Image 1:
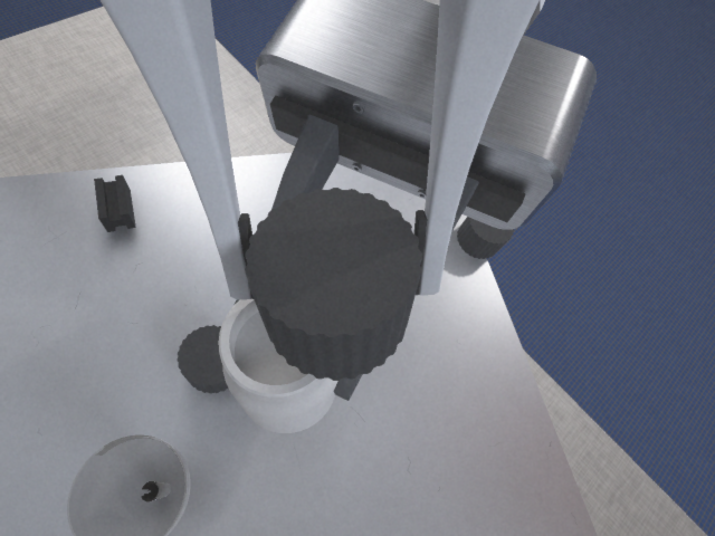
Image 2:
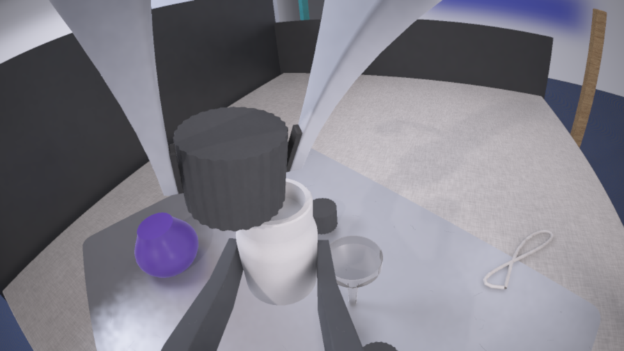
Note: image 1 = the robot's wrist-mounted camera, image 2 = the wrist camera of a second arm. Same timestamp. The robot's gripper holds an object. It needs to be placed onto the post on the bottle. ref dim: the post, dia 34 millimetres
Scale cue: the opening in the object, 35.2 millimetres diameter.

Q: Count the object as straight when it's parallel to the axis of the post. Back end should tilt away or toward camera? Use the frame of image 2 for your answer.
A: away

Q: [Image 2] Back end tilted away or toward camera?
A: toward

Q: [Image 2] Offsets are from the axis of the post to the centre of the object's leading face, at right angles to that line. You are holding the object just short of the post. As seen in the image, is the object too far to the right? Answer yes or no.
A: No

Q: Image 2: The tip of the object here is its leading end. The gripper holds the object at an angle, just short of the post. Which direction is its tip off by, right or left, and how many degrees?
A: Left, 5 degrees

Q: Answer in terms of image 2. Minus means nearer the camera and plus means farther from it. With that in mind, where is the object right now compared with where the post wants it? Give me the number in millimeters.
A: -7.3 mm
